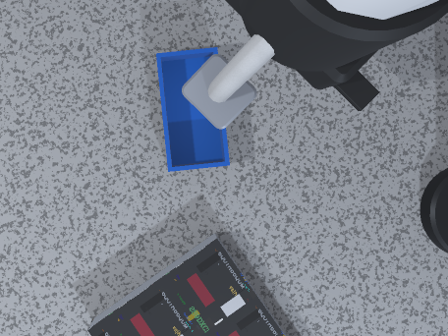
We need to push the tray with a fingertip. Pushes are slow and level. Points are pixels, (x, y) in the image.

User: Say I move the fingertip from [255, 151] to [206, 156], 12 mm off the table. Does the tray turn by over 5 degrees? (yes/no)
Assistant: yes
